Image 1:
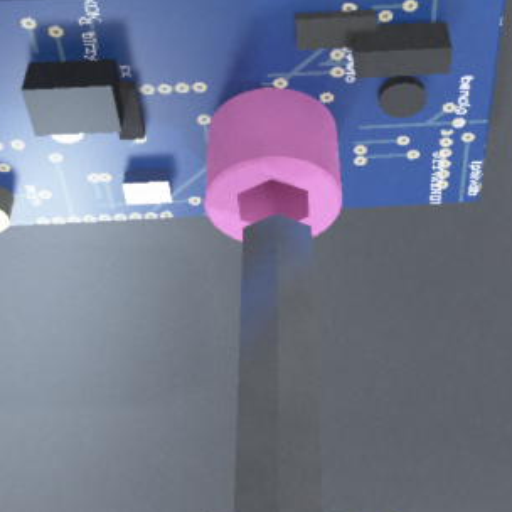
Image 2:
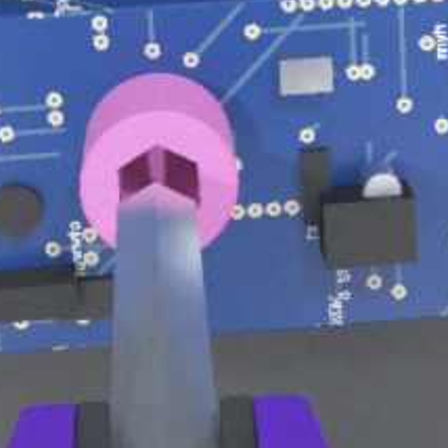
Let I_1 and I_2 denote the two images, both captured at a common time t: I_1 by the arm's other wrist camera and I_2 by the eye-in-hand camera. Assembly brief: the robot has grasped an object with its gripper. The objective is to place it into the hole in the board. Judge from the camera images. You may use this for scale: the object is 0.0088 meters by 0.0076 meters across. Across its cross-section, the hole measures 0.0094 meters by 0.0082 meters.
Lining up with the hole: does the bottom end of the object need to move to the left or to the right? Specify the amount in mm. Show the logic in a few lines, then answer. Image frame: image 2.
Tip at (156, 221), hole at (159, 188)
Gap along the axis ≈ 5.2 mm
Pushed straight in, it lands at (155, 197)
Its miss has a component of 3.7 px to the left
Scale that way ≈ 9.89 px/mm
Offset = 3.7 / 9.89 = 0.4 mm
=> 0.4 mm right
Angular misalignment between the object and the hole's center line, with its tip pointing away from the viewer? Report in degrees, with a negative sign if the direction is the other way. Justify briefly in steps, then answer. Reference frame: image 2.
Tip at (156, 221)
30 mm back along its center line: (163, 429)
If it were straight, that would be at (158, 410)
The difference has a component of 19.2 px away from the viewer
At about 12.72 px/mm, that's 19.2 / 12.72 = 1.5 mm
Its rear end leans asin(1.5 / 30) = 3° that way, so its tip points toward the viewer
=> -3
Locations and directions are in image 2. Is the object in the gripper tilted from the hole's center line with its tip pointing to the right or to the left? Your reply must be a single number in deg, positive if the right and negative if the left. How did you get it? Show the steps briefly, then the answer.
Tip at (156, 221)
30 mm back along its center line: (163, 429)
If it were straight, that would be at (158, 410)
The difference has a component of 4.9 px to the right
At about 13.77 px/mm, that's 4.9 / 13.77 = 0.4 mm
Its rear end leans asin(0.4 / 30) = 1° that way, so its tip points to the left
=> -1
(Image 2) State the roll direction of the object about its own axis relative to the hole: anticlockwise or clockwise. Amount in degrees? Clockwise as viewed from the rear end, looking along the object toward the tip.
2° clockwise
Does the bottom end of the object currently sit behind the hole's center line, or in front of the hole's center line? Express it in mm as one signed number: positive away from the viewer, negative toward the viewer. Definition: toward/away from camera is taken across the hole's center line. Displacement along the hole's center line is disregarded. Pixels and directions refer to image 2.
1.0
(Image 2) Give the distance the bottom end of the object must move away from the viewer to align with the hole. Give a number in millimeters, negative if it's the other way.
-1.0
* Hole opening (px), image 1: (273, 205)
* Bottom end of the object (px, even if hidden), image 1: (277, 236)
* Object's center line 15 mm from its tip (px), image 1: (277, 351)
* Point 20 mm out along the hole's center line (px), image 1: (276, 359)
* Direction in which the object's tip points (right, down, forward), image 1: [-0.04, -0.62, 0.78]
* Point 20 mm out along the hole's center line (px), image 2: (161, 290)
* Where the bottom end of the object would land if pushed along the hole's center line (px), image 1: (276, 200)
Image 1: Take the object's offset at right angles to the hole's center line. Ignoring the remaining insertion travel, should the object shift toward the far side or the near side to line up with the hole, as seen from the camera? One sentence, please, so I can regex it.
It should shift toward the far side.
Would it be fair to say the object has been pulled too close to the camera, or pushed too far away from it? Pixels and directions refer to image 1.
pulled
